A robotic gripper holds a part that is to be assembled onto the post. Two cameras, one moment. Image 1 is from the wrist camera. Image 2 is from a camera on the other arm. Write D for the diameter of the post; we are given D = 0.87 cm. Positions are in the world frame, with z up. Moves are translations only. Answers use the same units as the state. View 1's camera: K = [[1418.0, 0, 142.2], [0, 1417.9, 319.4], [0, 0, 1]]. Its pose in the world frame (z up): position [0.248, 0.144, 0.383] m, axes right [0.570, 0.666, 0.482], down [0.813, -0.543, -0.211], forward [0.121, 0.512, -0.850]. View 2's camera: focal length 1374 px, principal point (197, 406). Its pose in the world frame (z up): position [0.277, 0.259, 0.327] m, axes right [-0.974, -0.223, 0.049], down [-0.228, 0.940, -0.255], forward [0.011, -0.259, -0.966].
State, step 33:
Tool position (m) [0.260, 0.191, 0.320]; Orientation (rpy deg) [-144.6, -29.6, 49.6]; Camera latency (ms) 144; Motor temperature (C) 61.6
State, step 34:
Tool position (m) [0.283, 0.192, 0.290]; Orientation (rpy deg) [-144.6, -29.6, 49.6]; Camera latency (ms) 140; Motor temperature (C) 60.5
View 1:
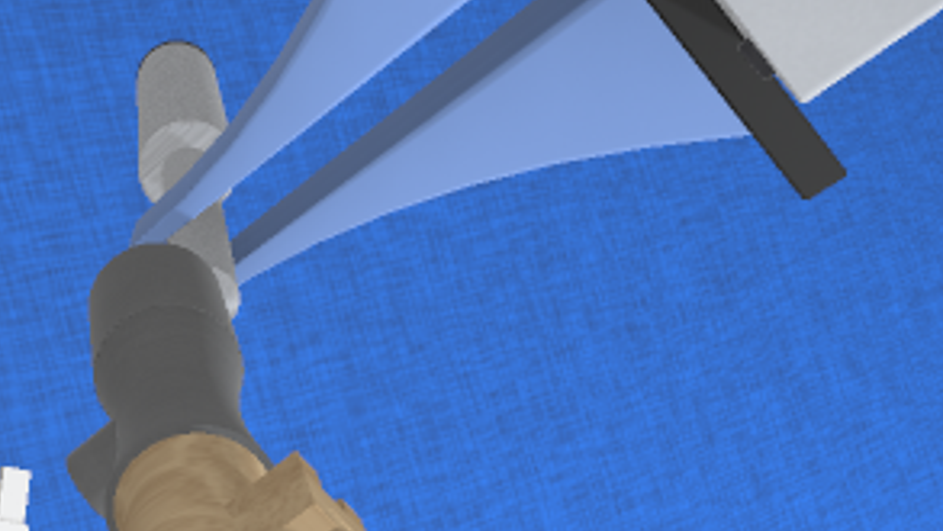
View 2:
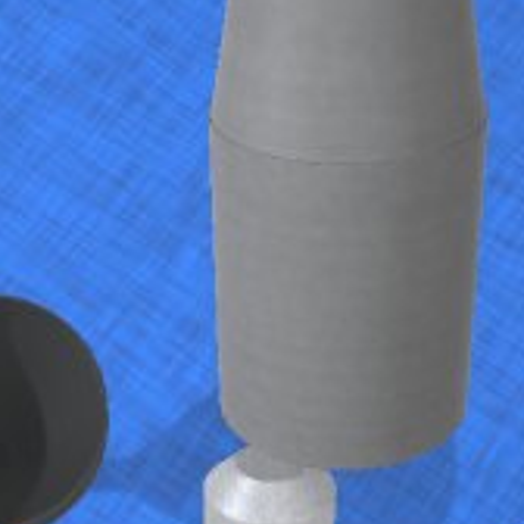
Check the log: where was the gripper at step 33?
[0.260, 0.191, 0.320]
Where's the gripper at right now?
[0.283, 0.192, 0.290]
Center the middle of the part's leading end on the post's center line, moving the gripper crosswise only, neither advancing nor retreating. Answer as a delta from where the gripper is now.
[0.004, 0.004, 0.002]
